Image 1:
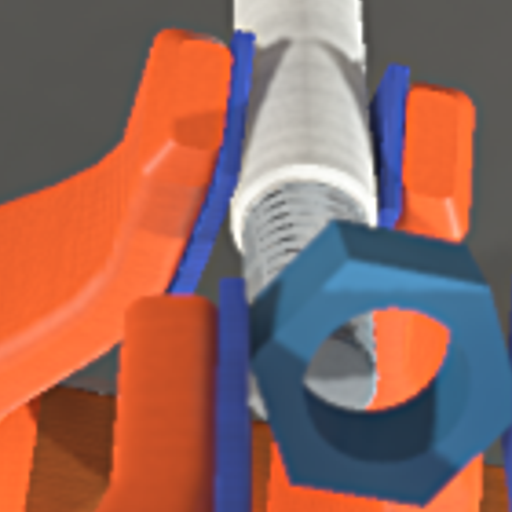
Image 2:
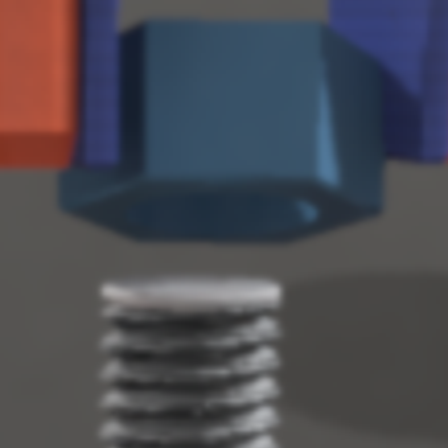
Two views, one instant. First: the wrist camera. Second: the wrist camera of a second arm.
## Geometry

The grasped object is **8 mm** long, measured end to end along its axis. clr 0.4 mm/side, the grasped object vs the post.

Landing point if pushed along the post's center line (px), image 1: (367, 309)
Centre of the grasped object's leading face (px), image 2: (221, 214)
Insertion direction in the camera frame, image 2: [0.00, 0.95, 0.31]
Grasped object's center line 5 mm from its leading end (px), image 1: (380, 366)
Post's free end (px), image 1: (310, 385)
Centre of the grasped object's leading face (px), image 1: (369, 337)
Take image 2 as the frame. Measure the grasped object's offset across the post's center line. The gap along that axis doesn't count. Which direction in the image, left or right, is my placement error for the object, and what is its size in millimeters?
Right, 2 mm
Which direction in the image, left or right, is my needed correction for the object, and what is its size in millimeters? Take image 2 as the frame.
Left, 2 mm
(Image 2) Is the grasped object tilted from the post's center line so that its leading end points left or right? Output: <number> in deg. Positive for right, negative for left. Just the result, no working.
0
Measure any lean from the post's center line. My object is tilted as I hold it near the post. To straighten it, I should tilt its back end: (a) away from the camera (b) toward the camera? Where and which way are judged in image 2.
b
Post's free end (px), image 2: (191, 284)
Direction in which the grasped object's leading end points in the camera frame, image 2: [-0.01, 1.00, 0.02]
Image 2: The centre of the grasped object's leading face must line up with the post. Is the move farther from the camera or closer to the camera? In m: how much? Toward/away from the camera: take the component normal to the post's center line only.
0.008 m closer
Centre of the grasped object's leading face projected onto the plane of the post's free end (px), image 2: (220, 270)
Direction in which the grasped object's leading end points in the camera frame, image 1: [-0.11, -0.40, 0.91]
